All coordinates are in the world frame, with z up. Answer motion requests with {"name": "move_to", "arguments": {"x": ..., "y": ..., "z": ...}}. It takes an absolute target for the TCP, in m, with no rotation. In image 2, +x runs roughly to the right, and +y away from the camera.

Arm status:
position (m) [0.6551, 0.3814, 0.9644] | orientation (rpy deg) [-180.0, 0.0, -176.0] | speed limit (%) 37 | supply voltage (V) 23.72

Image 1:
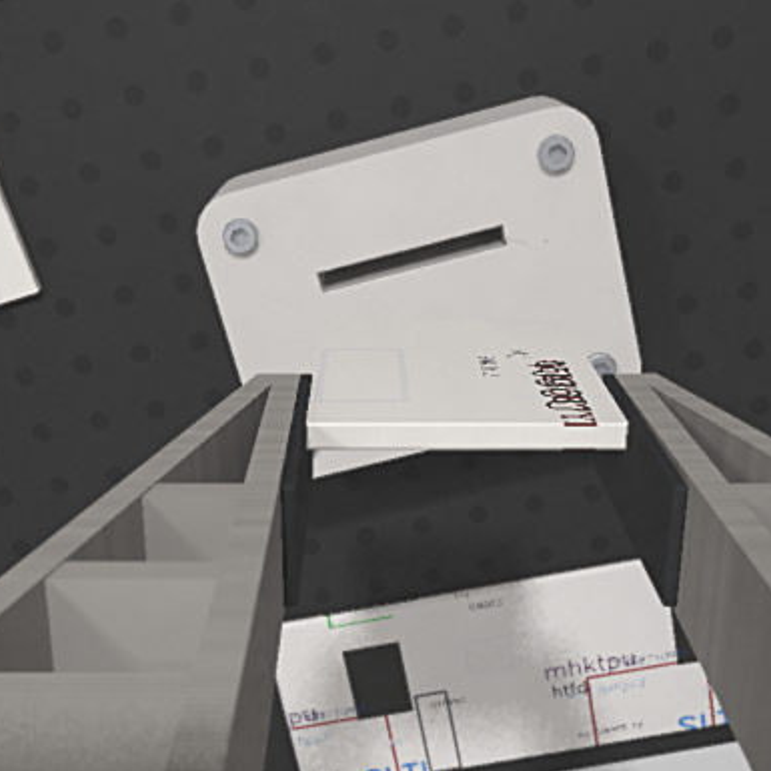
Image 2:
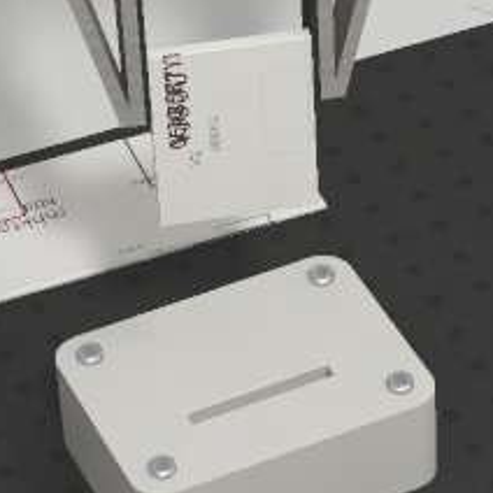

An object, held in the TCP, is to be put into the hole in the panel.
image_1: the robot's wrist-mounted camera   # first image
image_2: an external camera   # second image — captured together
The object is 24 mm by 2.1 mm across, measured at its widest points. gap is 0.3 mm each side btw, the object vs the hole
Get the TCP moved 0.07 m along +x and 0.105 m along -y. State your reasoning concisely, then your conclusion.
Now at [0.6551, 0.3814, 0.9644]
Move by [0.0700, -0.1050, 0.0000]
x: 0.6551 + 0.0700 = 0.7251
y: 0.3814 - 0.1050 = 0.2764
z: 0.9644 + 0.0000 = 0.9644
=> {"name": "move_to", "arguments": {"x": 0.7251, "y": 0.2764, "z": 0.9644}}

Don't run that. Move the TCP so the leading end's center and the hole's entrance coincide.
{"name": "move_to", "arguments": {"x": 0.6567, "y": 0.3820, "z": 0.9258}}
